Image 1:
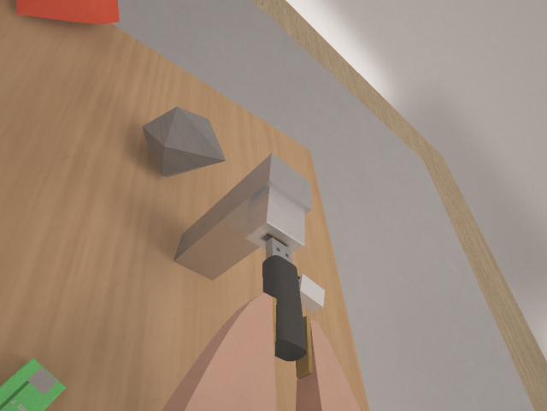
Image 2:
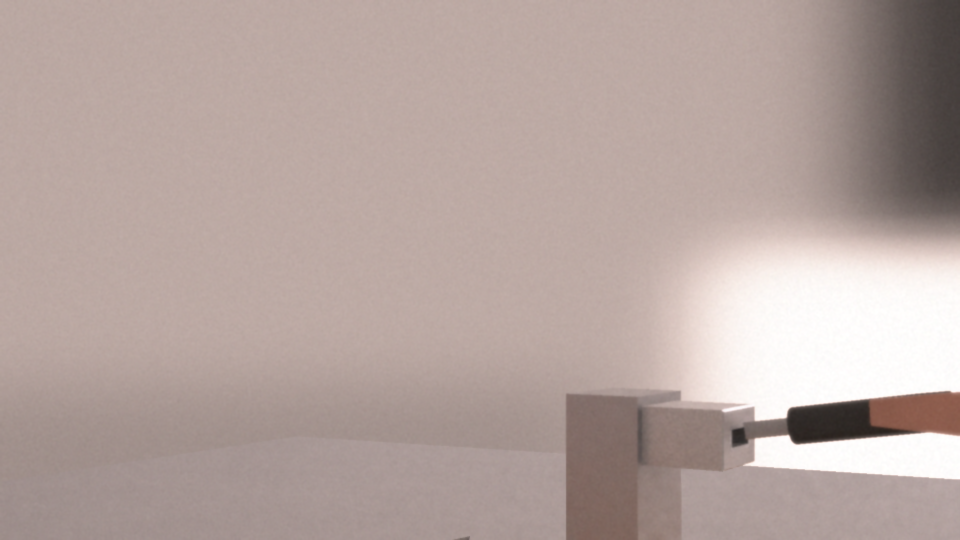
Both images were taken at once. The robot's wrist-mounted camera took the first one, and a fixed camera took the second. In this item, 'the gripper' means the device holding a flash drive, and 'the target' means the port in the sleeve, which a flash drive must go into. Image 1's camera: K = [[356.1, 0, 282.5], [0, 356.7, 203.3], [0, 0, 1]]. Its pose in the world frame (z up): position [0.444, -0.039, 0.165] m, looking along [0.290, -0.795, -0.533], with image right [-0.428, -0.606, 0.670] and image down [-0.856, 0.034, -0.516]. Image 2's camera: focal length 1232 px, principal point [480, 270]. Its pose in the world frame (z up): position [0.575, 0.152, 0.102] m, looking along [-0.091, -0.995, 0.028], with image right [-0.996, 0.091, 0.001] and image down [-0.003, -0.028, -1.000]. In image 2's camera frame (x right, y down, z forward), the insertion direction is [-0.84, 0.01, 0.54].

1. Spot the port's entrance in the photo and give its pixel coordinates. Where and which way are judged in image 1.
[274, 241]

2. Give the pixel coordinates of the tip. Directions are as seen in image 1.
[278, 246]

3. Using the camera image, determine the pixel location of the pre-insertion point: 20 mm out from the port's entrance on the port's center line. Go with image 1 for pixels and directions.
[272, 279]

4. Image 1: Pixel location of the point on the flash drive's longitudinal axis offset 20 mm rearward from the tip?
[280, 281]

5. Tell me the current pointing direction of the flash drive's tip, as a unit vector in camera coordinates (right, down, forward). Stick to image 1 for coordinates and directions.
[-0.06, -0.61, 0.79]

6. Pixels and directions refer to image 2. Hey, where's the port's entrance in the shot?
[739, 436]

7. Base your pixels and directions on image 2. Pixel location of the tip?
[752, 429]

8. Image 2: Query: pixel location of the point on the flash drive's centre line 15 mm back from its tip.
[808, 424]

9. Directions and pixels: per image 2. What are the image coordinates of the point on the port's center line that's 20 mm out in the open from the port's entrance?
[815, 441]

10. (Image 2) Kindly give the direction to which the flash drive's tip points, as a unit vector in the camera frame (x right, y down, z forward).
[-0.83, 0.16, 0.54]

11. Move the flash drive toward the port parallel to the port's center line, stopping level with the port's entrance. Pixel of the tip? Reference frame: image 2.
[740, 429]

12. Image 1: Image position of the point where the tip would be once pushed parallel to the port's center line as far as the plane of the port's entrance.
[278, 240]

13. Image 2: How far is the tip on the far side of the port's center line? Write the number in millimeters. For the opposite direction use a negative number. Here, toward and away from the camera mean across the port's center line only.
0

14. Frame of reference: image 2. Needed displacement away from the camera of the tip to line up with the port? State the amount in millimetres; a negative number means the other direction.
0

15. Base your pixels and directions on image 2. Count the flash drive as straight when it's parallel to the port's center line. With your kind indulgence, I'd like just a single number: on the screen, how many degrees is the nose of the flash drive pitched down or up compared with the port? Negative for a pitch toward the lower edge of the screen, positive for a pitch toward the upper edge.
-9°

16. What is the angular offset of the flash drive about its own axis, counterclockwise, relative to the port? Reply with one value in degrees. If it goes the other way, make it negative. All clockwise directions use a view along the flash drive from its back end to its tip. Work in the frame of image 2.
-2

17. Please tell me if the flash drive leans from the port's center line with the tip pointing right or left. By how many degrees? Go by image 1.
left, 5°

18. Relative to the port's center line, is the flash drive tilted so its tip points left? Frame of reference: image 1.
yes
